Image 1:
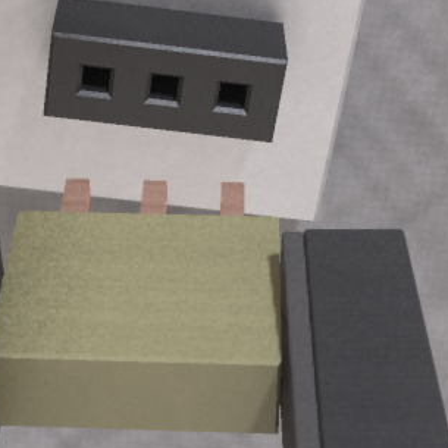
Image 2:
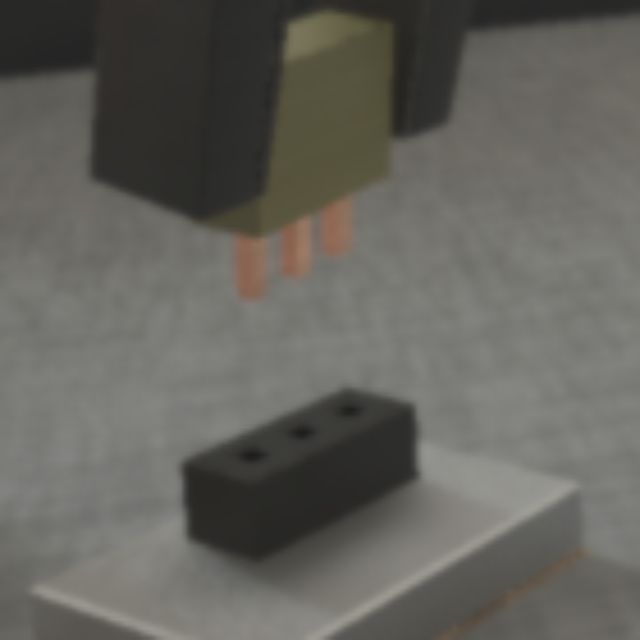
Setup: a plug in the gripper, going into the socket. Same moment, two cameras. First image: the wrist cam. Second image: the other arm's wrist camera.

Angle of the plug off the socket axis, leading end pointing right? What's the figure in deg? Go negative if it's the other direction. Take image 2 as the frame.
-3

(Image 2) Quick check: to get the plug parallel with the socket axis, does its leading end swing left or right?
right

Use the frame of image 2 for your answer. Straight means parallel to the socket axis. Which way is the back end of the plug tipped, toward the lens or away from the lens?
Toward the lens

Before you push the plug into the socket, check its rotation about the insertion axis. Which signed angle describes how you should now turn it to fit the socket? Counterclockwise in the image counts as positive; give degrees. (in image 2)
-8°

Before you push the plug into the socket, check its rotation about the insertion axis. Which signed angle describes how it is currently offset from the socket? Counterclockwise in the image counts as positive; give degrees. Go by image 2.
+8°

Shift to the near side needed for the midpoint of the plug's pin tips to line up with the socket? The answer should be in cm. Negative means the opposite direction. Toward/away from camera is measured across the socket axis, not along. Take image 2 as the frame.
-0.1

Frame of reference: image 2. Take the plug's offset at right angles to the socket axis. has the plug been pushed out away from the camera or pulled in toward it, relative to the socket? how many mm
pulled in toward the camera, 1 mm
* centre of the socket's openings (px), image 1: (164, 90)
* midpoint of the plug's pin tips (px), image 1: (155, 189)
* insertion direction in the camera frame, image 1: [0.00, -0.45, 0.89]
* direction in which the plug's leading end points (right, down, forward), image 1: [0.04, -0.53, 0.85]
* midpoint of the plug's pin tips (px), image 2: (295, 273)
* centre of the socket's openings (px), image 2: (302, 429)
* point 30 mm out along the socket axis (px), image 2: (287, 182)
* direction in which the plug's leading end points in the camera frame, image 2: [-0.06, 0.95, 0.31]
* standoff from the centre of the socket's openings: 1.9 cm
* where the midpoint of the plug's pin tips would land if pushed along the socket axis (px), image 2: (305, 432)
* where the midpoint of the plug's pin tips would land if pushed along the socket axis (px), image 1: (160, 95)

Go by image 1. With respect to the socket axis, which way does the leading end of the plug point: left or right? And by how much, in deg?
right, 2°
